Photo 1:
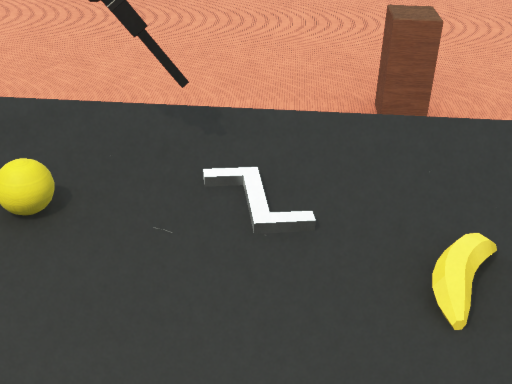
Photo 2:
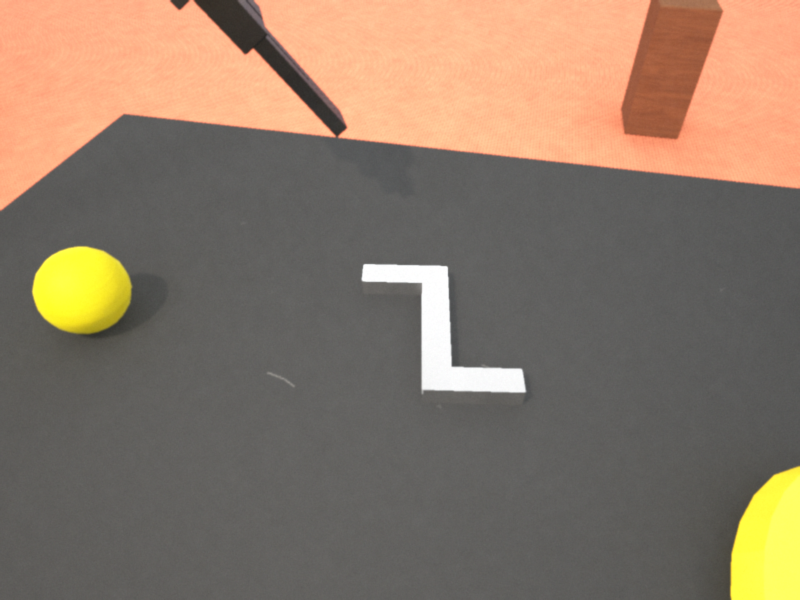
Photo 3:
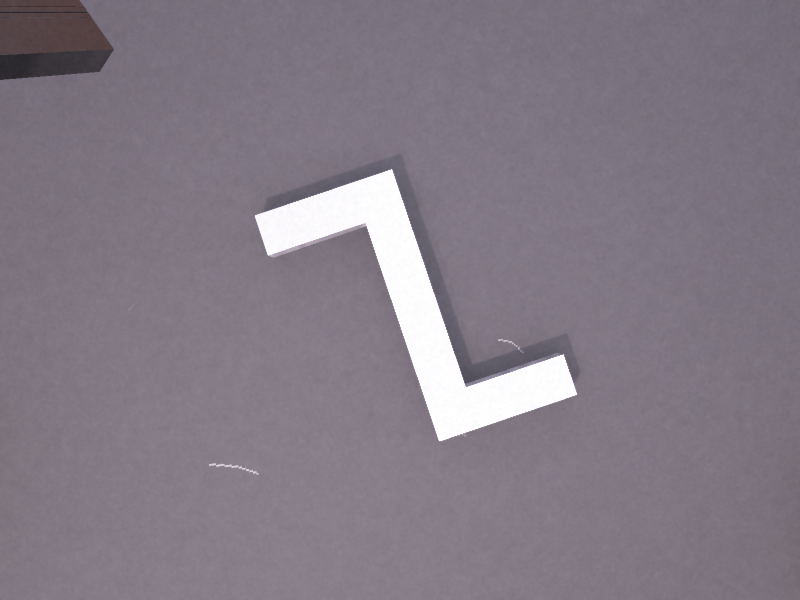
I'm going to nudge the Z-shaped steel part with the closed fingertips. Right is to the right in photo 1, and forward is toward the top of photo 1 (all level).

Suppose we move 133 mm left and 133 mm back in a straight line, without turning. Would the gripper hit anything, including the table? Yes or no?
No
